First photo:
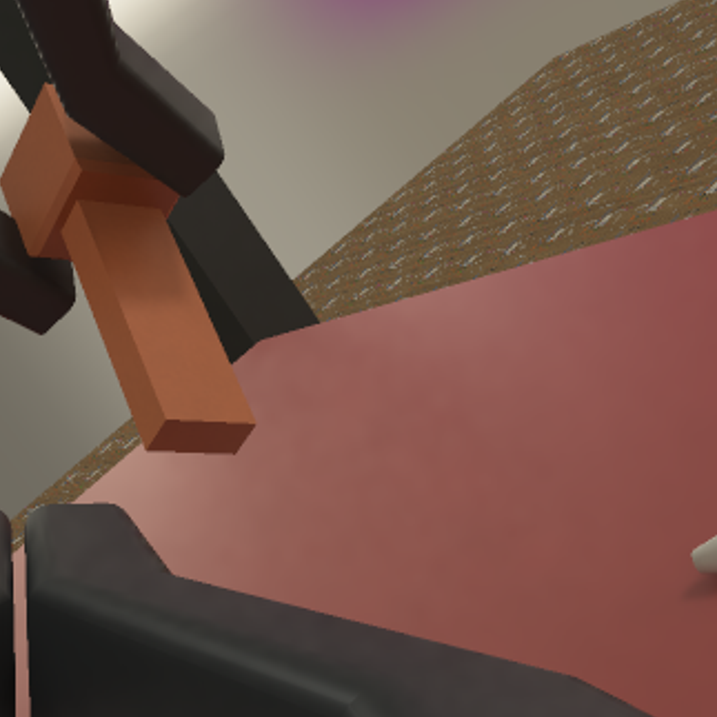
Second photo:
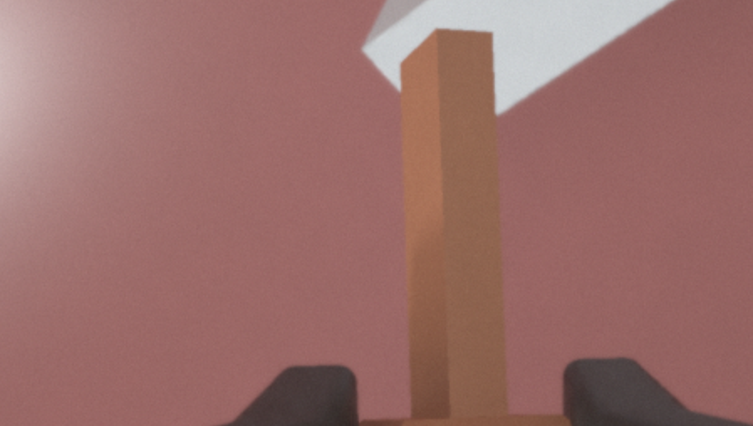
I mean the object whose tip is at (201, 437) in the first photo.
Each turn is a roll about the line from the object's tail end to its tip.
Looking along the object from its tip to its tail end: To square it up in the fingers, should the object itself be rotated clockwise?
Yes

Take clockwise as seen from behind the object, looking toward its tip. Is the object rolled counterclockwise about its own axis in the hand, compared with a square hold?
No

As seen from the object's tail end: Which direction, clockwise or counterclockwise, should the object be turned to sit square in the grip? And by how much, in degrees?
19° counterclockwise

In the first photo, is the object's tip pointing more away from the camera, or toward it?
Toward
